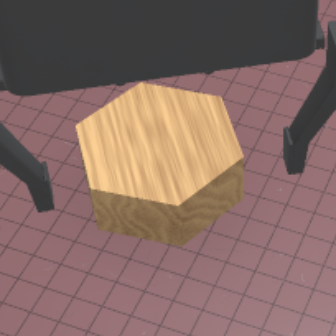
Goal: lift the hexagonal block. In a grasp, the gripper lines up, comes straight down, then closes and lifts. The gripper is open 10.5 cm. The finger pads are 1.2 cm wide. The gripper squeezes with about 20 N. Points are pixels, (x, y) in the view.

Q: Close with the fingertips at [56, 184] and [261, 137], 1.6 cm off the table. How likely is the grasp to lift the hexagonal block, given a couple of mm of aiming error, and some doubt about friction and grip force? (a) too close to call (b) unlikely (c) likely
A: c
